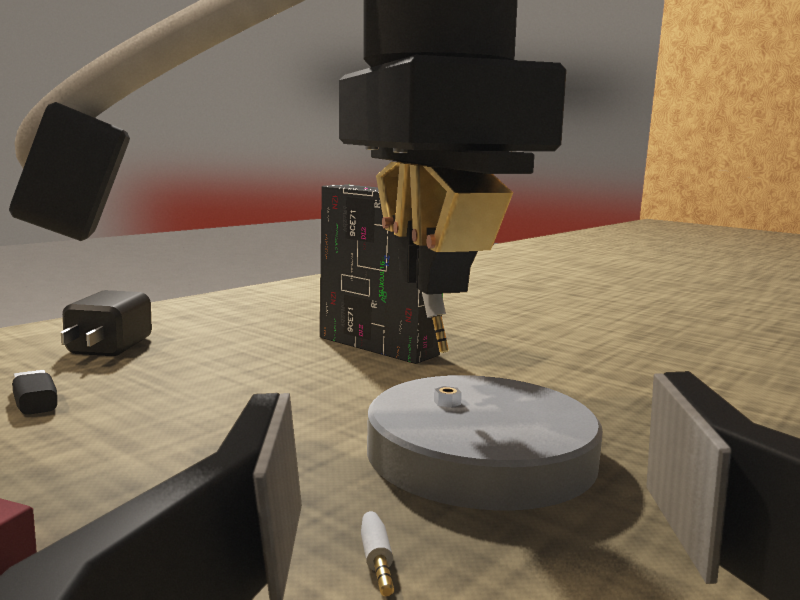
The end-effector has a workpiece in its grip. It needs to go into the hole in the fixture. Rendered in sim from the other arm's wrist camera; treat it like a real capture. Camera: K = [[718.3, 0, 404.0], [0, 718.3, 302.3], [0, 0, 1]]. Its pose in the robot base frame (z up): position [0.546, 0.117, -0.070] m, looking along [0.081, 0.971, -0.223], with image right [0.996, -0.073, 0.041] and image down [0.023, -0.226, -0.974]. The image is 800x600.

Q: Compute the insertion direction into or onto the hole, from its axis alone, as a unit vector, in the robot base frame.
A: [0.00, 0.00, -1.00]
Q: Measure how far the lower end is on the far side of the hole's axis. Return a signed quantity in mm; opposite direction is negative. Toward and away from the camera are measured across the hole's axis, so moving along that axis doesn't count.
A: -1
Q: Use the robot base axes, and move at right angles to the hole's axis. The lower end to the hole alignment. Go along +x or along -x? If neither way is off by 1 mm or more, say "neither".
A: +x
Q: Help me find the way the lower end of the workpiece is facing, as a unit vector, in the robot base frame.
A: [0.22, -0.33, -0.92]
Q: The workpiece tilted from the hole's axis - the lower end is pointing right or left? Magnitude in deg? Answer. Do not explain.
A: 15.3° right
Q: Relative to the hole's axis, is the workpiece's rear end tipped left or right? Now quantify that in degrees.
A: 15.3° left
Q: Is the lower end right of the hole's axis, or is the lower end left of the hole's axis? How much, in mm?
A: 2 mm left
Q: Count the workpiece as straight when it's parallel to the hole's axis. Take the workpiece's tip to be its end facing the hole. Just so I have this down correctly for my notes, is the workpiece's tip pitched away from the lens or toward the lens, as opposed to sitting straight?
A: Toward
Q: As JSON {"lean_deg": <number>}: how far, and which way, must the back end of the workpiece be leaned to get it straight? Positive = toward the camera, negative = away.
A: {"lean_deg": 17.8}
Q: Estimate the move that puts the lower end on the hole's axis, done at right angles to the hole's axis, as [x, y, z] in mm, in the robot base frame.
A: [2.2, 0.5, 0.0]
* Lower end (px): x=444, y=352
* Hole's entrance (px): x=448, y=390
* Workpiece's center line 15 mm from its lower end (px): x=436, y=312
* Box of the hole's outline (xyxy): [442, 388, 453, 392]
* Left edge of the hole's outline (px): x=442, y=390
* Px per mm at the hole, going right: 2.7
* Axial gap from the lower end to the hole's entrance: 15 mm
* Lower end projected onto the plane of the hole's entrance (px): x=442, y=390
